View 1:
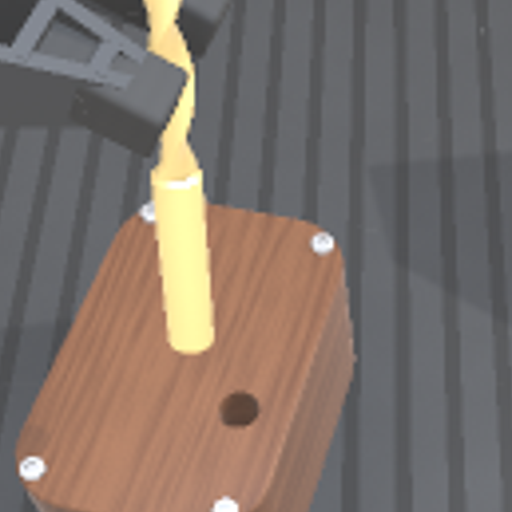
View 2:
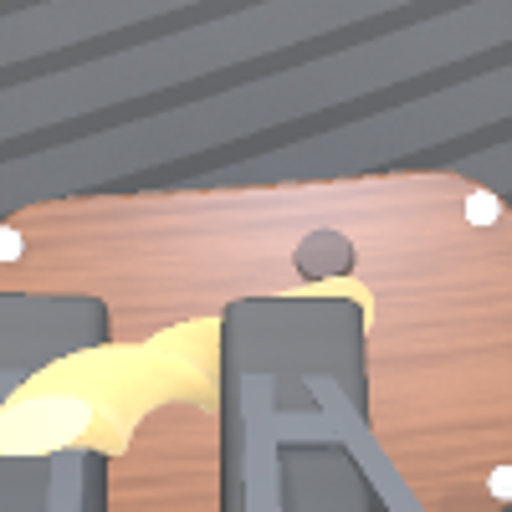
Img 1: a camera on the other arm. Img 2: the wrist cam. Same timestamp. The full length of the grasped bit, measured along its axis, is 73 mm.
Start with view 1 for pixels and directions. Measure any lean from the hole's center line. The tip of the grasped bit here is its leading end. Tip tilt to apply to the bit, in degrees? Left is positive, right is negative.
-9°
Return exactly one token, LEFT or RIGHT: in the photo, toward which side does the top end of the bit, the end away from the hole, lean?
RIGHT
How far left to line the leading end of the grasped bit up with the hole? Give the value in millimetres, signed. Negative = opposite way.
-4
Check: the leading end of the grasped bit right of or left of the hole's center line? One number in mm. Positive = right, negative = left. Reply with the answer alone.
-4
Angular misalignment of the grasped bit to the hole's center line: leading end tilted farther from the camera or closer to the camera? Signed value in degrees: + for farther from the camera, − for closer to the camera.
-12
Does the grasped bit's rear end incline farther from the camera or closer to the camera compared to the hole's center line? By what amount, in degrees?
12° farther
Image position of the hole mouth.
[239, 409]
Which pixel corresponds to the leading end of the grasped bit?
[191, 341]
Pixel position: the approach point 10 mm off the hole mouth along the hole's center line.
[230, 380]
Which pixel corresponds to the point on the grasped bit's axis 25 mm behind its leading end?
[180, 216]
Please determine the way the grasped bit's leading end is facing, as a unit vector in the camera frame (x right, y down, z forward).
[-0.05, 0.73, 0.68]
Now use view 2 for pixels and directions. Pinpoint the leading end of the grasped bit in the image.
[343, 308]
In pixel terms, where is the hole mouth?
[325, 258]
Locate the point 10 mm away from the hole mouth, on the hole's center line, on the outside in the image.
[326, 263]
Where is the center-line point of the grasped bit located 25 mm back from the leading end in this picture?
[277, 335]
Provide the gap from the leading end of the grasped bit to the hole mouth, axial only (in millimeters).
22
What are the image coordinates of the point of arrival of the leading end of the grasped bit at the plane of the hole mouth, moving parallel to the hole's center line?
[338, 290]
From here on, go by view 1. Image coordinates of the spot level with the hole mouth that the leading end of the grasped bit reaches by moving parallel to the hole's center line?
[214, 411]
